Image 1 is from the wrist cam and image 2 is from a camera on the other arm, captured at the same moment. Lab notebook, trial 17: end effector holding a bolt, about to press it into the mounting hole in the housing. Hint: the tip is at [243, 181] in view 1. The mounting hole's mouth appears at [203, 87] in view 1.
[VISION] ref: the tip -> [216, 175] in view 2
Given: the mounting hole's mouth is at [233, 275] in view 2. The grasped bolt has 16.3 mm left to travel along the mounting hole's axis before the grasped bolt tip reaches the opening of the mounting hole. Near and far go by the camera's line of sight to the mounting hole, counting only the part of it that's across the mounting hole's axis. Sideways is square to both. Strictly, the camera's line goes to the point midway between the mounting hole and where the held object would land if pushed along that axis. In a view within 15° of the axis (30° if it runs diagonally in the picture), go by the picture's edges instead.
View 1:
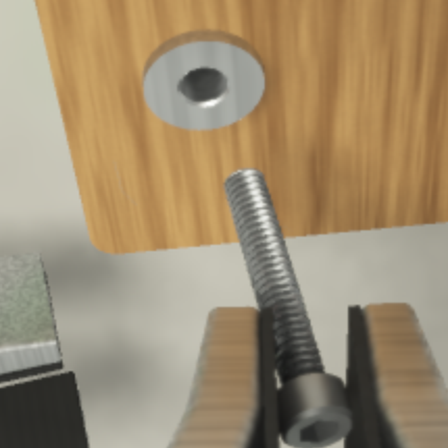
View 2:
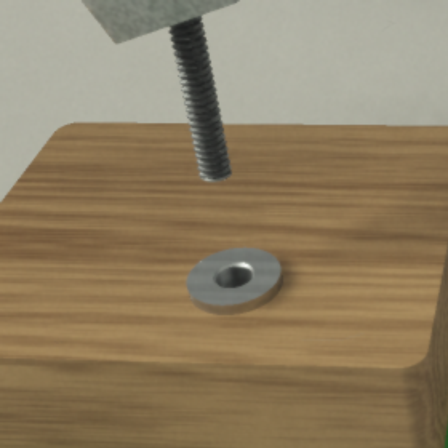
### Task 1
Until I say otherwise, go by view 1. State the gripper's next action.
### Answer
Swing the bolt's tail end 8° left, pivoting on its tip. Move the bolt 3.7 mm left. Then guide it straight in.
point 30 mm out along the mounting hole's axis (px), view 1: [219, 276]
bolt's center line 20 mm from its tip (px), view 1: [284, 315]
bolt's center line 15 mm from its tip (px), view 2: [196, 78]
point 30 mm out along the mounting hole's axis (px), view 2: [186, 106]
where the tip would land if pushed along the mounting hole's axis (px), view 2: [239, 261]
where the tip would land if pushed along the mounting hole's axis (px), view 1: [233, 83]
